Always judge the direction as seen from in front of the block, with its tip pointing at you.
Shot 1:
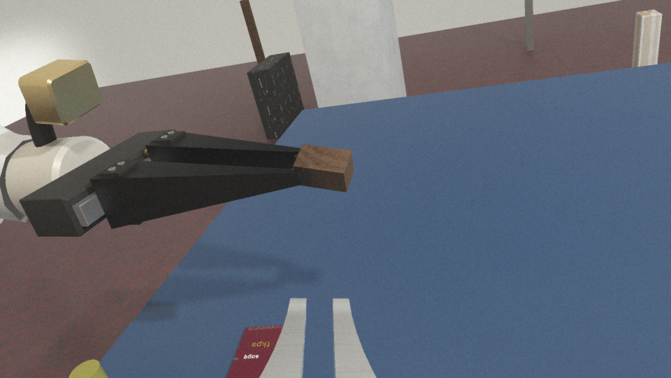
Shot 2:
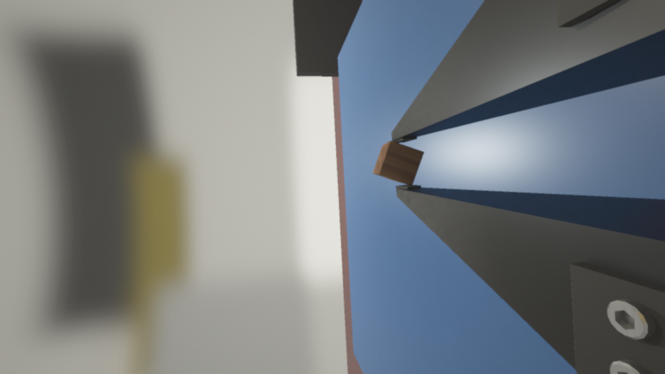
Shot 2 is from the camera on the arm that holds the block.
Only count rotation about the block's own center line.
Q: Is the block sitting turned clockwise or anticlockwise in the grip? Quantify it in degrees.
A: Anticlockwise, 24°
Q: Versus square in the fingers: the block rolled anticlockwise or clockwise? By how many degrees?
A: Anticlockwise, 24°
